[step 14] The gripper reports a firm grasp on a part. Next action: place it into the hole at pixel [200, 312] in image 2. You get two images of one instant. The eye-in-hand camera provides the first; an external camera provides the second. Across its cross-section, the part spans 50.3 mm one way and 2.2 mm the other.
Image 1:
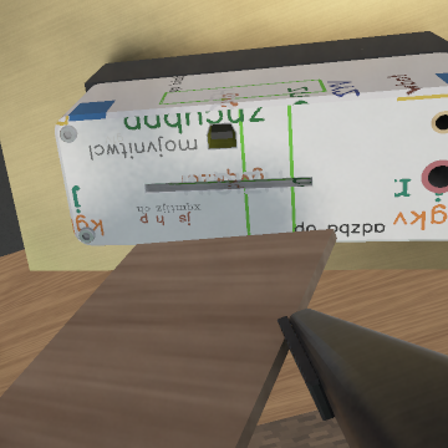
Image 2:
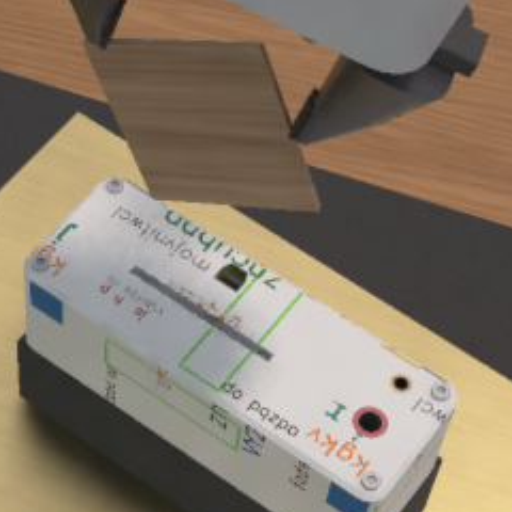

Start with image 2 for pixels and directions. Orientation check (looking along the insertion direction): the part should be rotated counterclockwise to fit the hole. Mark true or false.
False
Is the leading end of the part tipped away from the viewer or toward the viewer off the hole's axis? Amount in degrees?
6° toward
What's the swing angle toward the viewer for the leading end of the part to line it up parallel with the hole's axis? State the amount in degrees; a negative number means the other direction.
-6
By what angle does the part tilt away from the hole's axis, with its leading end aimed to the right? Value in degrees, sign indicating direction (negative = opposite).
20
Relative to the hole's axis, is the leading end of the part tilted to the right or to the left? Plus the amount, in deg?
20° right
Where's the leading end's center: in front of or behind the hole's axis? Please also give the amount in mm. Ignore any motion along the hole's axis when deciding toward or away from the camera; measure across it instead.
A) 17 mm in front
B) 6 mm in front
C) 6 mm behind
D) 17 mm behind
C
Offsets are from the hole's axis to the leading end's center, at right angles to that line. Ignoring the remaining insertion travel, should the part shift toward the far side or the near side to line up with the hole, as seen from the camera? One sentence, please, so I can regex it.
It should shift toward the near side.
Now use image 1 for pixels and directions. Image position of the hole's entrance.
(225, 185)
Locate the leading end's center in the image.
(224, 241)
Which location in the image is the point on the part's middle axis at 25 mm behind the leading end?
(174, 313)
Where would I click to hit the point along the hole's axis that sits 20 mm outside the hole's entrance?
(223, 215)
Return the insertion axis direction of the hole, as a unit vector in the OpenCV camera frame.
[0.22, -0.36, 0.91]
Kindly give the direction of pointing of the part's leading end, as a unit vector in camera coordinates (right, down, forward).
[0.53, -0.44, 0.73]
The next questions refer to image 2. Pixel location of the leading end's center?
(235, 203)
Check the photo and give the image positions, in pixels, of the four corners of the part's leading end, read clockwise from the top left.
(155, 194), (321, 206), (318, 212), (152, 200)
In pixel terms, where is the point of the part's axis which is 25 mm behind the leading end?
(209, 140)
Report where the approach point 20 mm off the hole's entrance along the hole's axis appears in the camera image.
(204, 275)
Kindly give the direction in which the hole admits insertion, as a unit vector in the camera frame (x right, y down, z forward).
[-0.02, 0.52, 0.85]
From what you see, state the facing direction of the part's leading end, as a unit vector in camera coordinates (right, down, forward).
[0.32, 0.61, 0.72]
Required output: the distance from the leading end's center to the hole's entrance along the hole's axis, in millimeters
48
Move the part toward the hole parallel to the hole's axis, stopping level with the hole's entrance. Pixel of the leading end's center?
(222, 297)
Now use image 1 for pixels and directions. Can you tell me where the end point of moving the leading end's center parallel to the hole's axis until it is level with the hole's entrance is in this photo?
(230, 160)
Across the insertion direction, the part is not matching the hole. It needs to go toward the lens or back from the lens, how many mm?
Back from the lens, 8 mm.
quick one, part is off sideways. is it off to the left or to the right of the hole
to the right
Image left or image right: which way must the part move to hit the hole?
Image left
